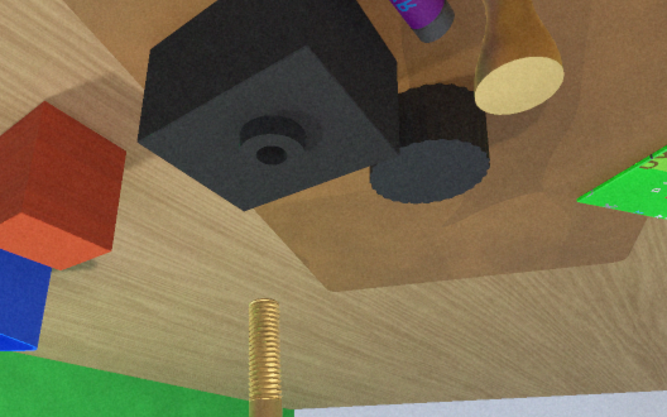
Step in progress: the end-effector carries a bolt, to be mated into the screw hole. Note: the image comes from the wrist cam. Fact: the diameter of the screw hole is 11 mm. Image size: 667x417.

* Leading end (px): (264, 304)
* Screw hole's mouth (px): (271, 155)
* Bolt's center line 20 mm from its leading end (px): (264, 365)

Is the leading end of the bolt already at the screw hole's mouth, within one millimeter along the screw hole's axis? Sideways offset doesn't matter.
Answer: No

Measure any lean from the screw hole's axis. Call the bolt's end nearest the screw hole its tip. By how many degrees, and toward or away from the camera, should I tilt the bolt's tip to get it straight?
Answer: 4.9 degrees, toward the camera.

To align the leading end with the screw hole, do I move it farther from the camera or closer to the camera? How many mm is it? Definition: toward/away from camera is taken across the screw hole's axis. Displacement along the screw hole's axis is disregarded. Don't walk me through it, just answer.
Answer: 0.3 mm farther
